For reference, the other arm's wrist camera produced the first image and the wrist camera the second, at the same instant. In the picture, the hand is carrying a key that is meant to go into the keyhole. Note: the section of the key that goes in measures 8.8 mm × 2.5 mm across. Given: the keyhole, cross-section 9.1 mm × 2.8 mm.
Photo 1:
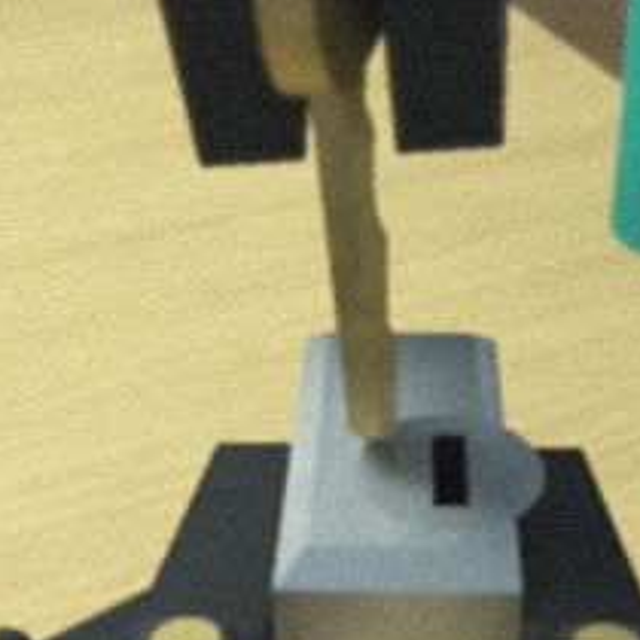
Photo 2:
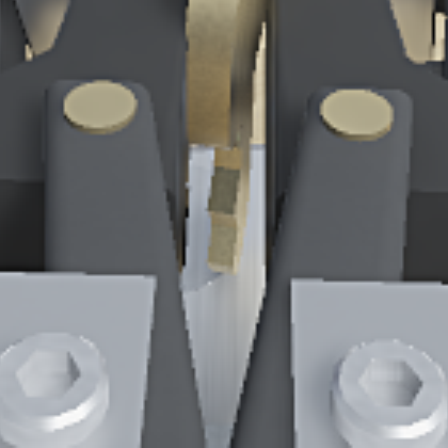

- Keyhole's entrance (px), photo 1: (449,469)
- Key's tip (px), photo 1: (379,430)
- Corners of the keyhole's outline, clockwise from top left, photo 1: (431,434), (465,434), (470,507), (432,507)
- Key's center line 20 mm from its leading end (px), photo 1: (355,210)
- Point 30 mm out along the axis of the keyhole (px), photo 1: (463,118)
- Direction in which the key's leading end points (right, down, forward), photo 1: [0.08, 0.89, 0.46]
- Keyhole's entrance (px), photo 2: (173,226)
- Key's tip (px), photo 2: (226,260)
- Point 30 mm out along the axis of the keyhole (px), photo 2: (141,38)
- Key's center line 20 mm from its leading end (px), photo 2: (230,144)
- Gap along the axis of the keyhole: 0.0005 m
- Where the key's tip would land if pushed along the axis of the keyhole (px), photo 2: (227,263)
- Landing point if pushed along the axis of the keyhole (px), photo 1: (379,435)

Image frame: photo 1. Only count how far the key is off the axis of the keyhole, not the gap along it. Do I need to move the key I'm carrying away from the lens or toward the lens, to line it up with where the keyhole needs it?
I need to move it toward the lens.

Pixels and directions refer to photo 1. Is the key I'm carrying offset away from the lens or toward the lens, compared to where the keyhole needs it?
It's offset away from the lens.

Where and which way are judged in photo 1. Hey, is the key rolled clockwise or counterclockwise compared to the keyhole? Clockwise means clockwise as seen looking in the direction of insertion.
Clockwise

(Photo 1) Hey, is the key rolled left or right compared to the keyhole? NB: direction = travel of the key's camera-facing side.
Left

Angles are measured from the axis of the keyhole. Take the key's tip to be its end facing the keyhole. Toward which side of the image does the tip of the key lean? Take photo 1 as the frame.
Right

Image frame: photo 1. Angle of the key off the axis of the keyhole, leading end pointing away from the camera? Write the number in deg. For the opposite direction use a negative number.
-1
